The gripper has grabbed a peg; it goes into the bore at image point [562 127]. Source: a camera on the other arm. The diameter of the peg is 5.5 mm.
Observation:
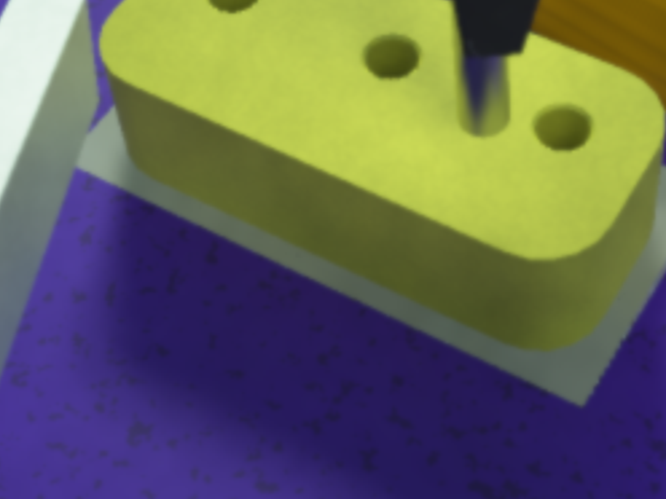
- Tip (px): (483, 116)
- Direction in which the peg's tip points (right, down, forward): [0.04, 0.66, 0.75]
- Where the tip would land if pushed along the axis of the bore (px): (484, 159)
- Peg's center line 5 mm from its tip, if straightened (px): (483, 85)
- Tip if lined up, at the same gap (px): (564, 84)
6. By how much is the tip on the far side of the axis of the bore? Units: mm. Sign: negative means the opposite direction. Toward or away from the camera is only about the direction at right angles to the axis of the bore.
-4.6
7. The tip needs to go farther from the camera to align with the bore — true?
Yes
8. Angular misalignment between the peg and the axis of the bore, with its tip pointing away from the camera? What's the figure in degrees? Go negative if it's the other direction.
1
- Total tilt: 1 degree
